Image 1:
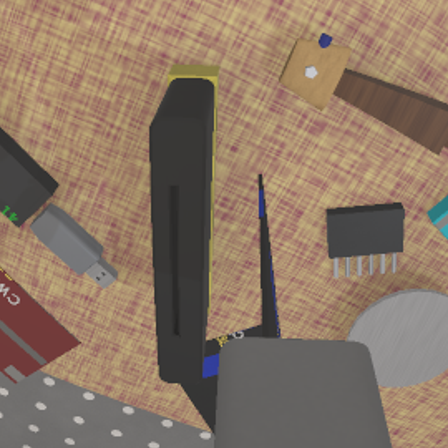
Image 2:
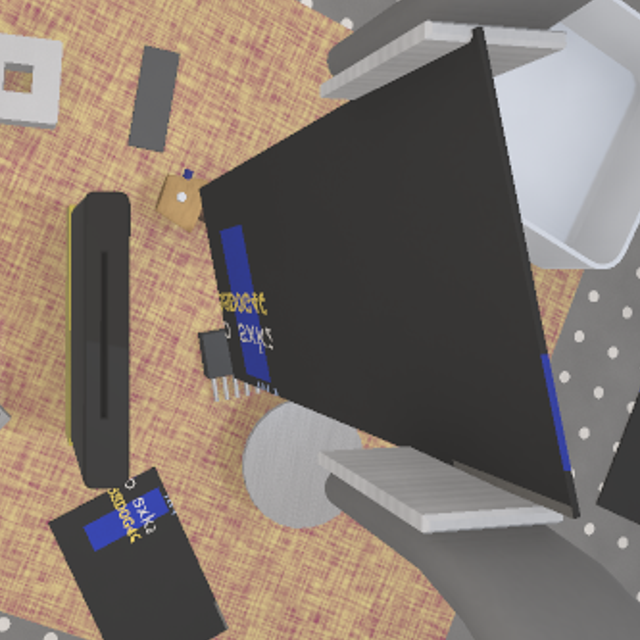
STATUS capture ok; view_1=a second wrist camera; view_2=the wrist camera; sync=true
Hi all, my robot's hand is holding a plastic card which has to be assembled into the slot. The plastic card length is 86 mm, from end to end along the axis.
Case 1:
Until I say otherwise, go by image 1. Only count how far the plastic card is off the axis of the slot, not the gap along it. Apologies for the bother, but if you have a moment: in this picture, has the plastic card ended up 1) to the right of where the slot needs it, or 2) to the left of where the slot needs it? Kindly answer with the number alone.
1
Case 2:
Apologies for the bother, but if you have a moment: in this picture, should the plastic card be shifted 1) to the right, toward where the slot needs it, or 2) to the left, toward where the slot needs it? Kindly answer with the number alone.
2
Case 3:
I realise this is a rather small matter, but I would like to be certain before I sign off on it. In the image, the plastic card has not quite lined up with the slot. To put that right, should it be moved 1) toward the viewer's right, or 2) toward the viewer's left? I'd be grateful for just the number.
2
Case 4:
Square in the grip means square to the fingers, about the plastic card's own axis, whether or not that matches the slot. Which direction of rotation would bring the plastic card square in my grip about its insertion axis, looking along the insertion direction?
Clockwise
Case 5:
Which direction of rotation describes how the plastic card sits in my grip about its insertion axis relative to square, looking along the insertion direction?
Counterclockwise
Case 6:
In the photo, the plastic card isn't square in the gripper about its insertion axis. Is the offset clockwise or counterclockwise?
Counterclockwise
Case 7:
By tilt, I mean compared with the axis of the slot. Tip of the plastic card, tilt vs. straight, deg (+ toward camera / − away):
-3°
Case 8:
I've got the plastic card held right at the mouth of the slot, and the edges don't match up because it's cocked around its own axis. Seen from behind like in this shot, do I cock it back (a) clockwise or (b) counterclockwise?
a
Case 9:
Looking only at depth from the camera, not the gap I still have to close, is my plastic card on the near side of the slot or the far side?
It's on the near side.
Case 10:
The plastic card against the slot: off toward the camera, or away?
toward the camera
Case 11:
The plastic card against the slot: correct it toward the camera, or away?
away
